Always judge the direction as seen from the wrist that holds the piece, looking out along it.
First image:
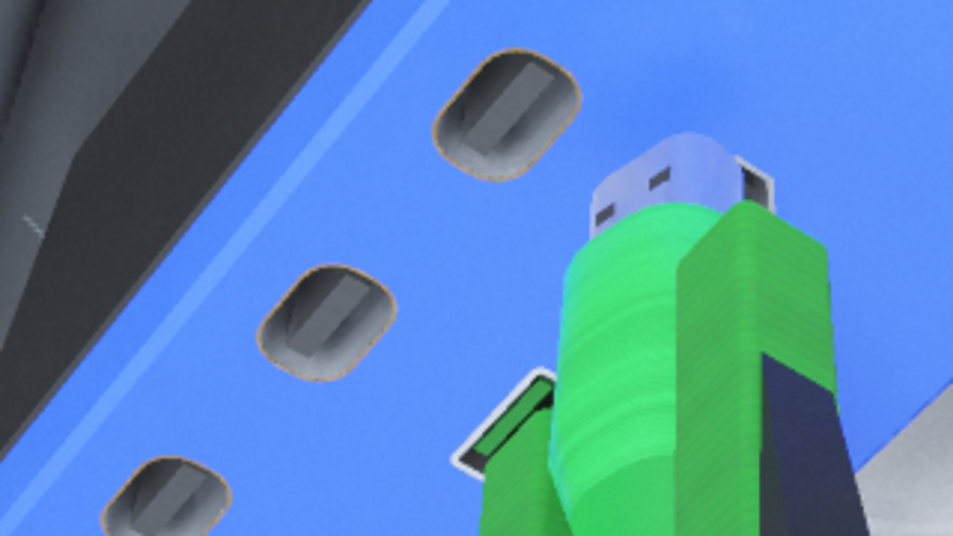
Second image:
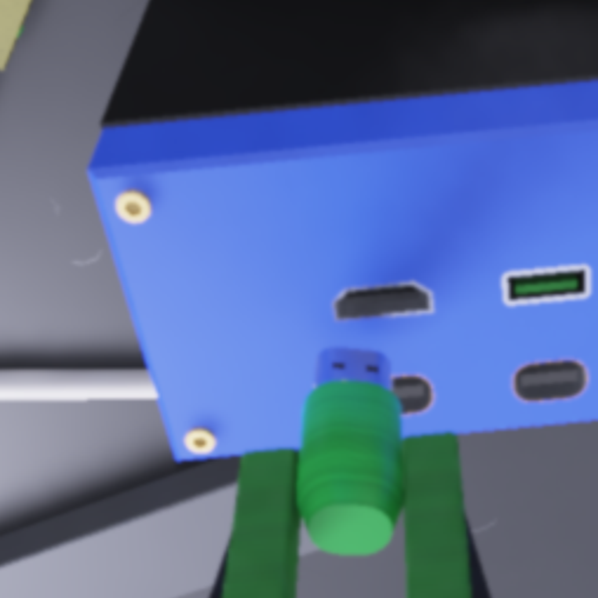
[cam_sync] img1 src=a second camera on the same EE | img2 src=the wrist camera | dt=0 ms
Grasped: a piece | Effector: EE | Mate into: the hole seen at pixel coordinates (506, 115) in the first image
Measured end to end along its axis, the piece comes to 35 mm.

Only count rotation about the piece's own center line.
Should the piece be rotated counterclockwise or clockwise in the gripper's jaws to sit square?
counterclockwise

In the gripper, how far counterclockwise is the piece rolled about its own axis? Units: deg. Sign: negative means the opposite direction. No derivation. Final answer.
-14
